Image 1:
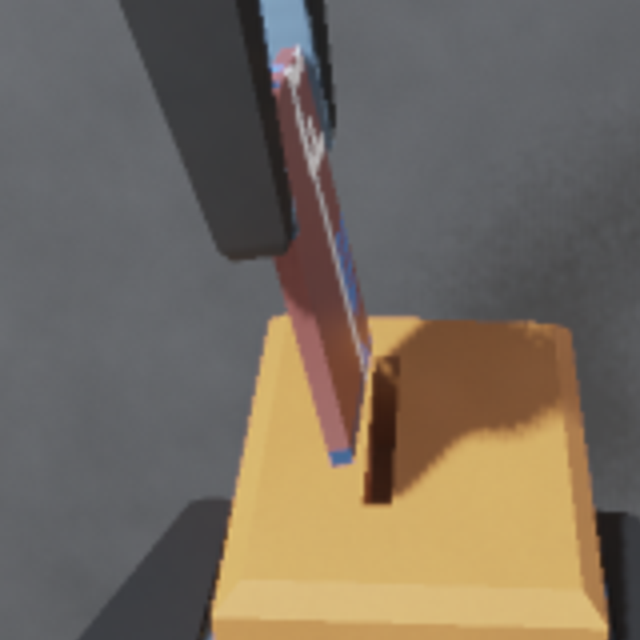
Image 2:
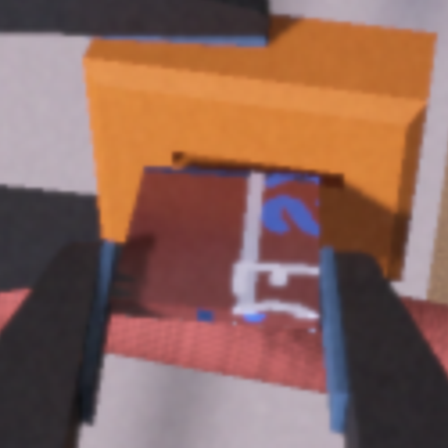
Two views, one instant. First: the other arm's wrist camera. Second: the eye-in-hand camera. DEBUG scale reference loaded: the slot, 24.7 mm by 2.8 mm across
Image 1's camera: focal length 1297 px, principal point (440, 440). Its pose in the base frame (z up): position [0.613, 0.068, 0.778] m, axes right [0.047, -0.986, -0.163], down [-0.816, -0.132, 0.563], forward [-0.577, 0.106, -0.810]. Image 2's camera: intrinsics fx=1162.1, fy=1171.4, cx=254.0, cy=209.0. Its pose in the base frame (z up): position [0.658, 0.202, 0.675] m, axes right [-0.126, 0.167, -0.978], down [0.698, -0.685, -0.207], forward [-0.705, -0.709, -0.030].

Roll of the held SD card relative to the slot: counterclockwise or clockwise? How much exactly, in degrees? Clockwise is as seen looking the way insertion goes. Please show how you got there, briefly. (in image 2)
Across its leading end, its midline runs from (144, 171) to (318, 182)
Matched to the slot, that would run from (144, 172) to (318, 181)
So it's rolled about 1° clockwise
So: clockwise, 1 deg
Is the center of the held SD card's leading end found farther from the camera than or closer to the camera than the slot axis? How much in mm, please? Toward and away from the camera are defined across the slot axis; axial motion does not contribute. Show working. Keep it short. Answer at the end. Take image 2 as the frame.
Image 2: leading end at (231, 177), slot at (257, 170)
Image 1: leading end at (354, 401), slot at (382, 425)
Let g be the gap along the axis, d the offset away from image 2's camera, and s the offset to the right in image 2
s ≈ -3.2 mm
In image 2 it looks 1.9 mm out along the axis: 0.69 g + 0.73 d + 0.01 s = 1.9
In image 1 it looks 2.3 mm out along the axis: 0.79 g - 0.14 d + 0.6 s = 2.3
Solving: g = 5.0 mm, d = -2.1 mm
So: closer, 2.1 mm
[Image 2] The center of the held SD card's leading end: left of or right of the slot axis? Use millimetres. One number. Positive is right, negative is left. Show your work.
Leading end at (231, 177), slot at (257, 170)
Gap along the axis ≈ 5.0 mm
Pushed straight in, it lands at (238, 153)
Its miss has a component of 22.9 px left
Scale that way ≈ 7.09 px/mm
Offset = 22.9 / 7.09 = 3.2 mm
So: -3.2
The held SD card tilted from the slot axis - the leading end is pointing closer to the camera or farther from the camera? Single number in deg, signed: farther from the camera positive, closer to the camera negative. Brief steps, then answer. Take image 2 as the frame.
Leading end at (231, 177)
30 mm back along its center line: (215, 306)
If it were straight, that would be at (181, 345)
The difference has a component of 40.1 px closer to the camera
At about 5.39 px/mm, that's 40.1 / 5.39 = 7.4 mm
Its back end leans asin(7.4 / 30) = 14° that way, so its leading end points farther from the camera
So: 14
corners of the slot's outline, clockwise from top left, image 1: (374, 355), (399, 356), (391, 506), (362, 505)
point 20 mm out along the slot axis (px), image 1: (384, 256)
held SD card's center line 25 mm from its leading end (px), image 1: (291, 160)
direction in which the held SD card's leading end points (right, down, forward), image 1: [0.19, 0.84, 0.50]
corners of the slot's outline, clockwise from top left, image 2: (172, 151), (344, 174), (343, 189), (173, 165)
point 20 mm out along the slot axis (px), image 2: (229, 272)
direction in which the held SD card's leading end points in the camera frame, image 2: [0.05, -0.52, 0.85]
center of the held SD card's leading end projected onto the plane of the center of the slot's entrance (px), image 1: (354, 441)
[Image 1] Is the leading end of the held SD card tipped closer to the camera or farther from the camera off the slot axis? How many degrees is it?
closer, 8 deg
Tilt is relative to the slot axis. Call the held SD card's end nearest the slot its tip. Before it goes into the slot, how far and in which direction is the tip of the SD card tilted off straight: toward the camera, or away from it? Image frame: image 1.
8° toward the camera
